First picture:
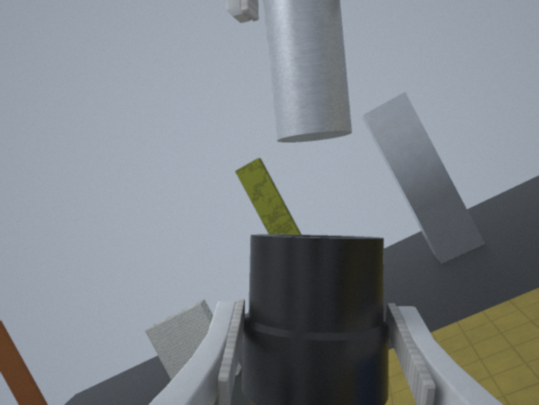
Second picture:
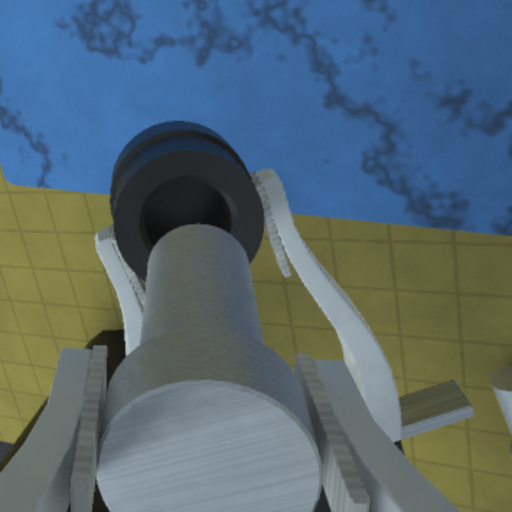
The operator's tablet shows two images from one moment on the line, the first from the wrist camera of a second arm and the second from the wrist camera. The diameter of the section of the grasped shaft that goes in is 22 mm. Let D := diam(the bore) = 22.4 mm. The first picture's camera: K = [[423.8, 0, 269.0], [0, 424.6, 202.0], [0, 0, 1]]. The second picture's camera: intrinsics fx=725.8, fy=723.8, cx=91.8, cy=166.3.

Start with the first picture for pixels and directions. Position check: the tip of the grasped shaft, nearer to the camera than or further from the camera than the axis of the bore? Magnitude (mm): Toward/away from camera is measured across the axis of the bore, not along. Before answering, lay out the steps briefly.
The first picture: tip at (314, 137), bore at (315, 236)
The second picture: tip at (198, 270), bore at (188, 223)
Let g be the gap along the axis, d the offset away from the first picture's camera, and s the offset to the right in the first picture
s ≈ -1.0 mm
In the first picture it looks 28.9 mm out along the axis: 1.0 g + 0.02 d = 28.9
In the second picture it looks 10.3 mm out along the axis: 0.29 g - 0.96 d = 10.3
Solving: g = 28.9 mm, d = -2.0 mm
Final answer: nearer, 2.0 mm

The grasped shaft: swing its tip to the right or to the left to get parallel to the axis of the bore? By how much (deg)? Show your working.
Tip at (314, 137)
30 mm back along its center line: (304, 33)
If it were straight, that would be at (315, 37)
The difference has a component of 11.1 px to the left
At about 3.42 px/mm, that's 11.1 / 3.42 = 3.2 mm
Its rear end leans asin(3.2 / 30) = 6° that way, so its tip points to the right
Final answer: left, 6°

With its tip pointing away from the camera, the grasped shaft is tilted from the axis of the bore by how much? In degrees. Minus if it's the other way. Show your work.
If it were straight, the grasped shaft would be seen about 102° from end-on
It's seen about 96° from end-on
Its rear end leans 102 - 96 = 6° nearer to the camera, so its tip points further from the camera
Final answer: 6
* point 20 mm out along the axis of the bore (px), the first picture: (316, 168)
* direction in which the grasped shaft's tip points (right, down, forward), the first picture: [0.10, 0.99, 0.03]
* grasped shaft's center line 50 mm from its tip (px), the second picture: (204, 417)
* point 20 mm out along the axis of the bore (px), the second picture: (195, 247)
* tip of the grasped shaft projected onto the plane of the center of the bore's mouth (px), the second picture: (187, 232)
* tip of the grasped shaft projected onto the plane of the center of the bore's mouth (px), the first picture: (312, 236)

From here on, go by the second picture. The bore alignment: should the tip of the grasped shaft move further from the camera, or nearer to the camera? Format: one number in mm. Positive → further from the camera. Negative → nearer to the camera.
-2.1
